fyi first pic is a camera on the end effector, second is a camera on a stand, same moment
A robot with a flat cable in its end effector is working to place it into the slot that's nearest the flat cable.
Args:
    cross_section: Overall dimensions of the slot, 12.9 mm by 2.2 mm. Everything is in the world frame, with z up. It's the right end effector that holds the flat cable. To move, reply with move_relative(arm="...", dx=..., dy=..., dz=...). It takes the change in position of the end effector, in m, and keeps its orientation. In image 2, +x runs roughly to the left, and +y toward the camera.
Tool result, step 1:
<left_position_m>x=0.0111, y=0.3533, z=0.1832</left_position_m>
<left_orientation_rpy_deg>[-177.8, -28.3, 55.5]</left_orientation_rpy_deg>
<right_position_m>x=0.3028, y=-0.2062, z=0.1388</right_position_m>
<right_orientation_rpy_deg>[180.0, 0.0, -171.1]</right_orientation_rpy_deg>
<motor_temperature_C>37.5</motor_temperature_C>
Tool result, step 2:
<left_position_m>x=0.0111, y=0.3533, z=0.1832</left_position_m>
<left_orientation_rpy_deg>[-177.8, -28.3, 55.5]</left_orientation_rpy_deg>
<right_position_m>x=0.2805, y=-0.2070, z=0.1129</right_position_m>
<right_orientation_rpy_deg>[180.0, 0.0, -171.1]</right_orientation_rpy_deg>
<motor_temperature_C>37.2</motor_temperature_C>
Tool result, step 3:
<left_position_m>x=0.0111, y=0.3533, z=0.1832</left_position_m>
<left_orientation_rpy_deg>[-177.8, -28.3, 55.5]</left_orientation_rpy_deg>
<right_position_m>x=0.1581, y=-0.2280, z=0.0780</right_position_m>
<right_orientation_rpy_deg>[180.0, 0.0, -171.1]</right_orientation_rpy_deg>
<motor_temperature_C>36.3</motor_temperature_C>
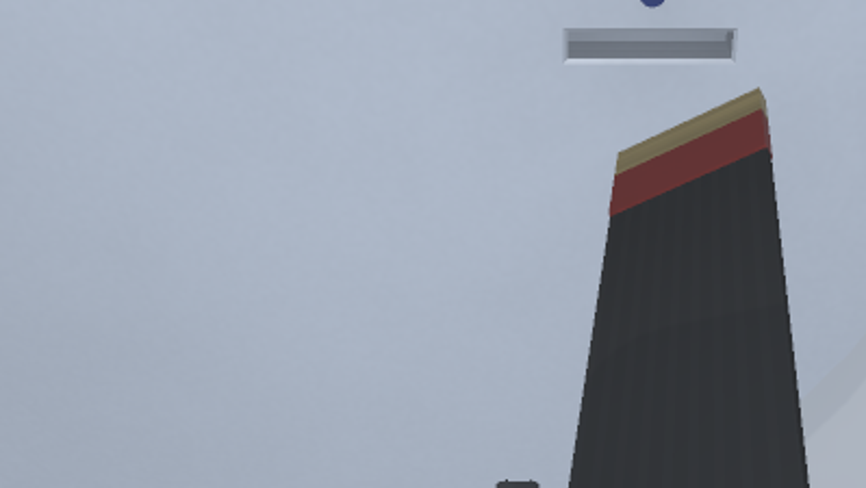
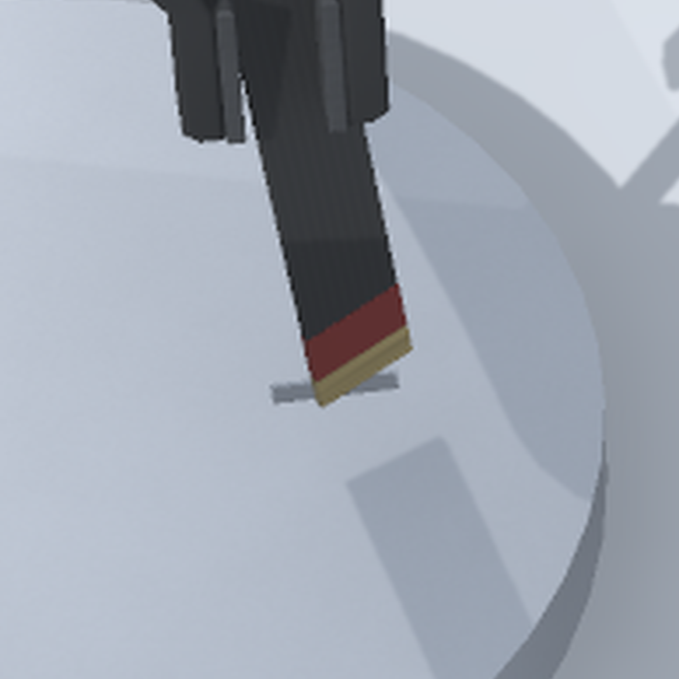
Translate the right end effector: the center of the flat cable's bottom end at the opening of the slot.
move_relative(arm="right", dx=0.0035, dy=-0.0037, dz=-0.0057)
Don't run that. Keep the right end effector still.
move_relative(arm="right", dx=0.0000, dy=0.0000, dz=0.0000)
